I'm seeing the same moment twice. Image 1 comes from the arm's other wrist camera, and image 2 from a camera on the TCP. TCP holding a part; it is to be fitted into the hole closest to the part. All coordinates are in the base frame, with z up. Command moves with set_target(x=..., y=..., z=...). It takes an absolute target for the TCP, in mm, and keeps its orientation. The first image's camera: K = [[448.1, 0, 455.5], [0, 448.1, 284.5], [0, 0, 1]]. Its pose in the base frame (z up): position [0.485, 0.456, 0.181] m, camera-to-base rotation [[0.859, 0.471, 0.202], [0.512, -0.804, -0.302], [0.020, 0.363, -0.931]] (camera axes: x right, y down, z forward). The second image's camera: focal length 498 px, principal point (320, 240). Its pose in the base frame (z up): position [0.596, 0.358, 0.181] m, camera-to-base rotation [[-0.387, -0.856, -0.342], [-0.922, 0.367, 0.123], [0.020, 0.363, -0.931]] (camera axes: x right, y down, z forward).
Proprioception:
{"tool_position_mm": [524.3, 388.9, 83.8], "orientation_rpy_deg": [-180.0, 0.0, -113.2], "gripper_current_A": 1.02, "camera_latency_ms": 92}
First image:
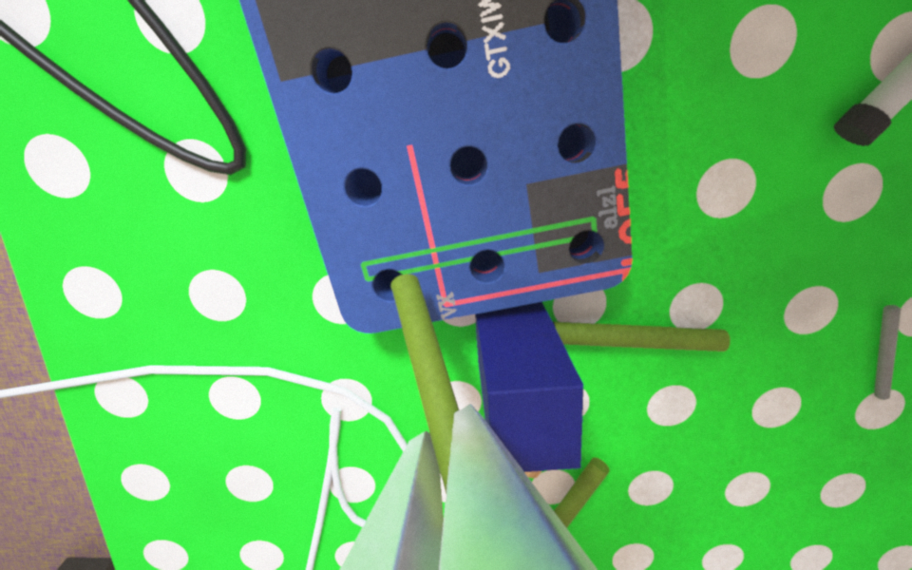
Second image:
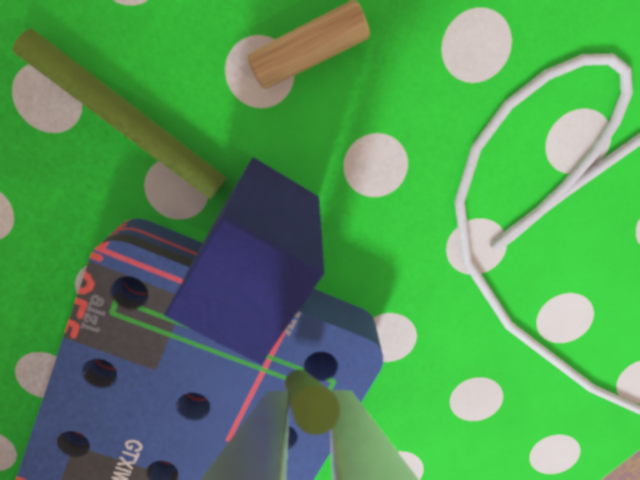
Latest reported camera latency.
92 ms

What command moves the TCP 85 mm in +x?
set_target(x=609.3, y=388.9, z=83.8)

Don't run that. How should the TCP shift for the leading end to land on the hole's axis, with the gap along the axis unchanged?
set_target(x=521.1, y=381.7, z=83.8)
